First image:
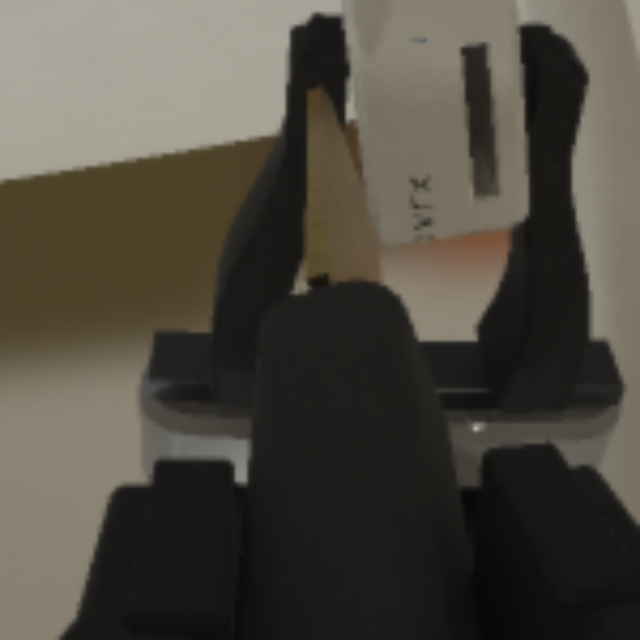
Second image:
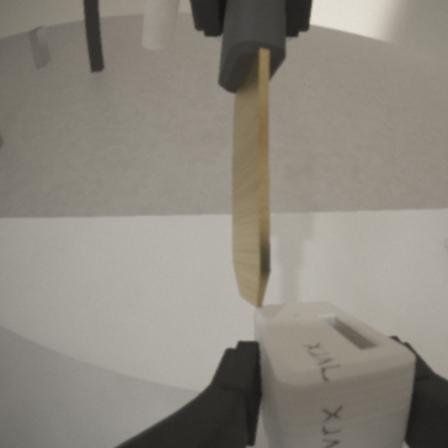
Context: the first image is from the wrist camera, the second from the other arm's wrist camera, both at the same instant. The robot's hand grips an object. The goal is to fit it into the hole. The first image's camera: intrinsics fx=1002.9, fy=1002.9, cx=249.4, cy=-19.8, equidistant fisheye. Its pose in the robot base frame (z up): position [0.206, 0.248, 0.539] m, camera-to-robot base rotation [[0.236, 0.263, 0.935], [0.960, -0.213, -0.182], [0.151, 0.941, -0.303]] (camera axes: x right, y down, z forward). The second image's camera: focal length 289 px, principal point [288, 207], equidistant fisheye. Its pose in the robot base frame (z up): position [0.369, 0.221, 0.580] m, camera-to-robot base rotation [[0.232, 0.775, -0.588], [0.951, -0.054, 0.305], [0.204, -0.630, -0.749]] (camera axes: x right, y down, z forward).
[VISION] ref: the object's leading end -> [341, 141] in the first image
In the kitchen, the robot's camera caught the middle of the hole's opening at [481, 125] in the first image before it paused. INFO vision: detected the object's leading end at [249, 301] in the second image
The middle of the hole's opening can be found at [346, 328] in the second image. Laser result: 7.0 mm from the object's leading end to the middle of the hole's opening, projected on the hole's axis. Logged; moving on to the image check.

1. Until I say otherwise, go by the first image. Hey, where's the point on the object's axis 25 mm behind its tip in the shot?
[347, 227]
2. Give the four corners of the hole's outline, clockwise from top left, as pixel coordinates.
[461, 47], [488, 44], [499, 197], [474, 201]
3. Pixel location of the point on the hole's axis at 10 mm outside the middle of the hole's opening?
[492, 154]
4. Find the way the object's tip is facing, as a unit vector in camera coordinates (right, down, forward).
[0.06, -0.26, 0.96]
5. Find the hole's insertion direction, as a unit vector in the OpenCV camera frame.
[0.05, -0.28, 0.96]
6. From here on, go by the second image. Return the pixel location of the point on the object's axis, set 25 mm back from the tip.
[247, 188]
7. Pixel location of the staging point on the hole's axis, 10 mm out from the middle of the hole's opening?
[346, 285]
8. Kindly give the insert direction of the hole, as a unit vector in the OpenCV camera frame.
[0.02, 0.99, -0.10]
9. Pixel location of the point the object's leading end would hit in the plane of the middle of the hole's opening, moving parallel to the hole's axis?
[250, 331]
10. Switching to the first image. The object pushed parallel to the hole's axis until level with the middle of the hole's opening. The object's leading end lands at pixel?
[340, 121]
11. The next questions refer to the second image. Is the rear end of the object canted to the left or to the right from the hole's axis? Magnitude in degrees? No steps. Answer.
0°
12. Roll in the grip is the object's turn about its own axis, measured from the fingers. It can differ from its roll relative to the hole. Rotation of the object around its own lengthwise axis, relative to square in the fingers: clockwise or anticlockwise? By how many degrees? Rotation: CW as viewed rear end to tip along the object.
20° anticlockwise
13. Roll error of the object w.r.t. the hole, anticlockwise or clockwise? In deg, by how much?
11° anticlockwise
